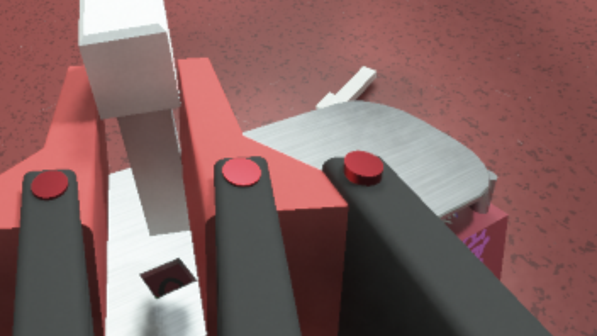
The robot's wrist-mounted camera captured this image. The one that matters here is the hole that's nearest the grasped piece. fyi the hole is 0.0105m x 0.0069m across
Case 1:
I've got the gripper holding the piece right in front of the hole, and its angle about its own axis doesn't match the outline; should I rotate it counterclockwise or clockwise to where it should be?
Rotate it 28° counterclockwise.
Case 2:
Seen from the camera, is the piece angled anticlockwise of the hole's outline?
No
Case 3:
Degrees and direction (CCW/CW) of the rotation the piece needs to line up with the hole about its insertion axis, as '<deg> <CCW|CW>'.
28 CCW
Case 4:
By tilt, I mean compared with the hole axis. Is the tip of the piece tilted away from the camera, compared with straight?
Yes
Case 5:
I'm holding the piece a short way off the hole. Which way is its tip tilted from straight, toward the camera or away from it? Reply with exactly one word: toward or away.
away
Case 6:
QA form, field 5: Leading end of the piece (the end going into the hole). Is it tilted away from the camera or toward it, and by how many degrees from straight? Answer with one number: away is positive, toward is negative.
20°
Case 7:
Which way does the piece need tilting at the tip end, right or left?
Left
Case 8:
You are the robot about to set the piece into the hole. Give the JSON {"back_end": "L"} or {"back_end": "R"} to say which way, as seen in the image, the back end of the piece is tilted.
{"back_end": "L"}
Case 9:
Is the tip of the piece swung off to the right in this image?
Yes.
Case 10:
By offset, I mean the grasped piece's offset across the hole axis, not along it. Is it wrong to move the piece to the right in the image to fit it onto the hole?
No
